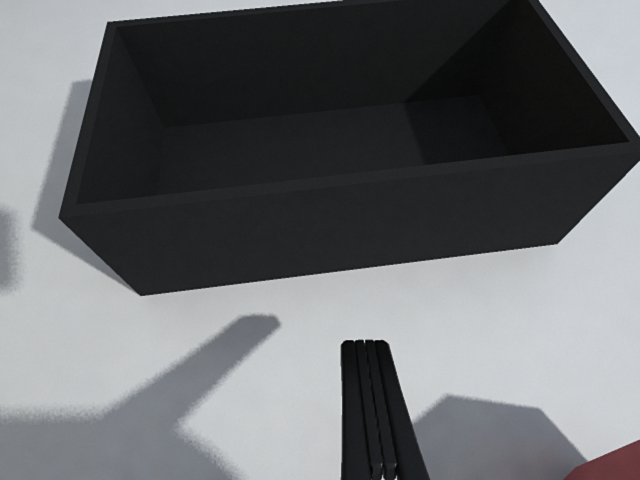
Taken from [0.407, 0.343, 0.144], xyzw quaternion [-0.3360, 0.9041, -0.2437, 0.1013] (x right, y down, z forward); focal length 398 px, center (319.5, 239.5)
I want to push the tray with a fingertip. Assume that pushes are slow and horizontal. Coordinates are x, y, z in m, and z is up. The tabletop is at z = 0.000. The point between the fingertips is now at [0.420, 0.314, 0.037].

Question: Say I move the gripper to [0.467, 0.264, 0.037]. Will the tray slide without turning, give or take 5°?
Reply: Yes

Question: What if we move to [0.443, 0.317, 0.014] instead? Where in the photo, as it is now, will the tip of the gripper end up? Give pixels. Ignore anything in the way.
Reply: [299, 324]

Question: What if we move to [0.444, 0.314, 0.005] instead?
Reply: [304, 326]

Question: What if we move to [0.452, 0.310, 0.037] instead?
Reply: [287, 266]

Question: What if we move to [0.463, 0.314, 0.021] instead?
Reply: [259, 275]
